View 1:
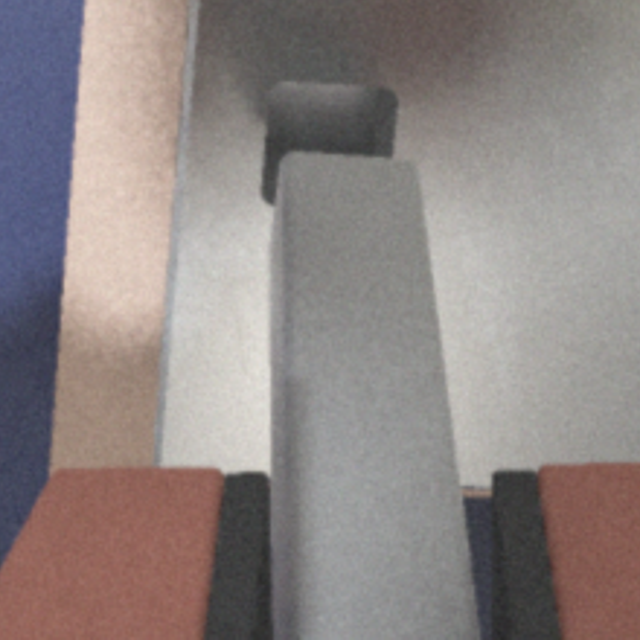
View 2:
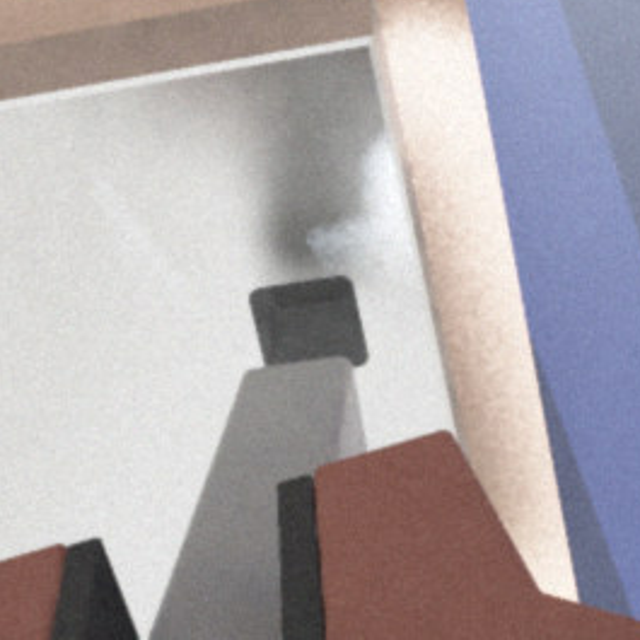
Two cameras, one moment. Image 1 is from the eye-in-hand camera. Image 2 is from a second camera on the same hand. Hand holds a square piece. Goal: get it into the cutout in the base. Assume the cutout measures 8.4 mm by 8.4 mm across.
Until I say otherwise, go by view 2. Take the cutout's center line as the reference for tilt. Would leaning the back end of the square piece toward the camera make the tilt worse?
Yes
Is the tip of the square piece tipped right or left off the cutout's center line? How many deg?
3° right
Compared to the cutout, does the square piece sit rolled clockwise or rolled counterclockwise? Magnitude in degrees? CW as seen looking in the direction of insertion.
1° clockwise
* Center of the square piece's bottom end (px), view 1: (343, 213)
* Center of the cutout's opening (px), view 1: (329, 147)
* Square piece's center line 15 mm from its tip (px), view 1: (355, 392)
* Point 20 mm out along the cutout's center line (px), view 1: (355, 267)
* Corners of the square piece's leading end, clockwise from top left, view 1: (281, 150), (421, 160), (403, 274), (267, 264)
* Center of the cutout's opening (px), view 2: (308, 327)
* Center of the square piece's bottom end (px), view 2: (304, 418)
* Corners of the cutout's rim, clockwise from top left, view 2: (245, 289), (350, 273), (371, 365), (268, 380)
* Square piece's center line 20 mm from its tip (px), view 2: (279, 533)
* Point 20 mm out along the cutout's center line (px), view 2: (301, 491)
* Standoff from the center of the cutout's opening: 11.8 mm
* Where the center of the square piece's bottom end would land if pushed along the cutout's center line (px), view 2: (308, 327)
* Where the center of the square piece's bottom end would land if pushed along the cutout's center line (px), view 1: (329, 147)
